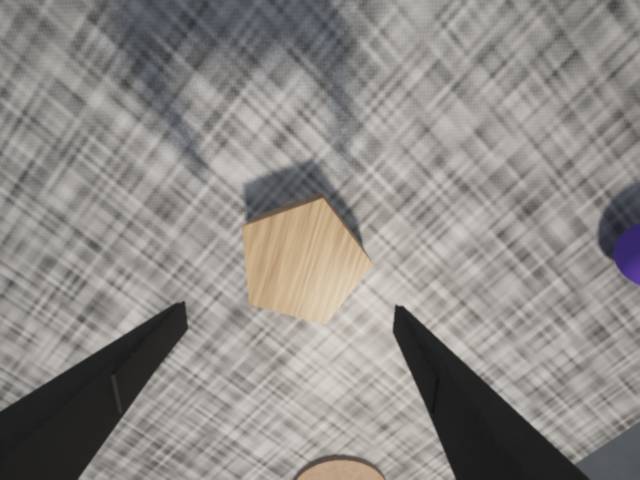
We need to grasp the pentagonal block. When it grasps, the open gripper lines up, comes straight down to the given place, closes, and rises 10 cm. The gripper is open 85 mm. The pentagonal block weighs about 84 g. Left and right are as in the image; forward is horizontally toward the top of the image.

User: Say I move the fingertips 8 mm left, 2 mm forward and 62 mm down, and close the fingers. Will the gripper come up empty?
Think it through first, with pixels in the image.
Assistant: Open fingertips: (219, 260) and (355, 262)
Their height above the table: 23 mm
Way in: a finger hits the pentagonal block at (360, 258).
Answer: Yes.

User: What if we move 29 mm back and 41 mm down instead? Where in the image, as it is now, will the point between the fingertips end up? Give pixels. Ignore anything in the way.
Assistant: (298, 324)

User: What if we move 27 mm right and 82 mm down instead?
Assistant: (340, 254)

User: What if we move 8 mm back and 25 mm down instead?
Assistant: (295, 304)
